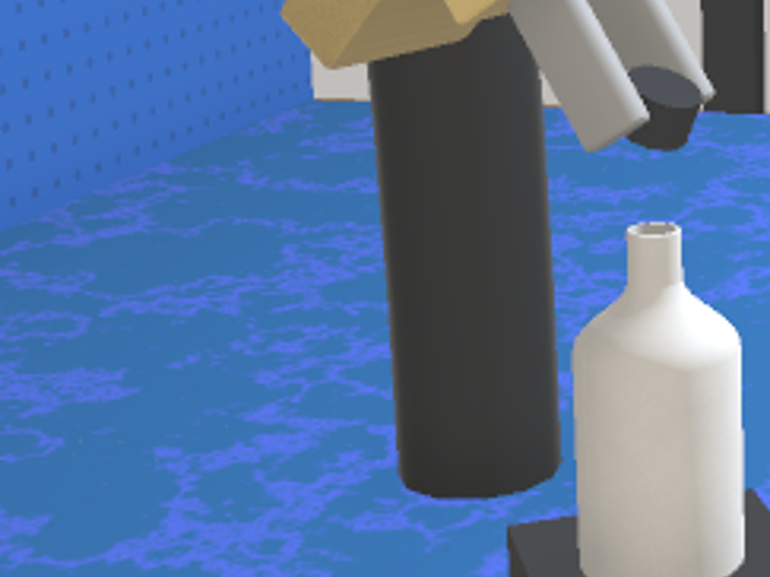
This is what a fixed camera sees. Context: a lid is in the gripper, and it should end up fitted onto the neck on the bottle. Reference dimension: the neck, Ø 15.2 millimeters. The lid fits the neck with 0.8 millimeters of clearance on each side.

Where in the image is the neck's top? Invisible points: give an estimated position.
(653, 229)

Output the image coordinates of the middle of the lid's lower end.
(649, 129)

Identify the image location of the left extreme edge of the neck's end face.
(626, 230)

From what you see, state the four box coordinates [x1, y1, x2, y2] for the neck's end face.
[626, 222, 680, 236]

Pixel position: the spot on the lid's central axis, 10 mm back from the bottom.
(660, 99)

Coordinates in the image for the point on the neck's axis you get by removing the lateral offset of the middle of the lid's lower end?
(651, 128)

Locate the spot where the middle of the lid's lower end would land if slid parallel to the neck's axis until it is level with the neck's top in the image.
(652, 229)

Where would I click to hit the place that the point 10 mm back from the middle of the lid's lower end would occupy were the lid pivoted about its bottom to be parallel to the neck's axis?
(648, 93)

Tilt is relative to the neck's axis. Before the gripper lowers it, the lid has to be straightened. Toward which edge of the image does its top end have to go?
Left

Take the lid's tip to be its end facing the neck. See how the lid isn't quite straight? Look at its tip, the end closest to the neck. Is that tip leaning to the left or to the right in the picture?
Left

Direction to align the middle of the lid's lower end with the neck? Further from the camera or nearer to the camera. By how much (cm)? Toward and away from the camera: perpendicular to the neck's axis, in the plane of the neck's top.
Unclear from this view: somewhere between 0.3 cm nearer and 1.1 cm further. A closer look or another angle would help.

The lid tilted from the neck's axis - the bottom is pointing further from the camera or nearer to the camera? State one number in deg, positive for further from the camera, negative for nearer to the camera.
18

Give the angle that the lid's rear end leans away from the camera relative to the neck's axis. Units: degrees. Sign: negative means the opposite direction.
-18
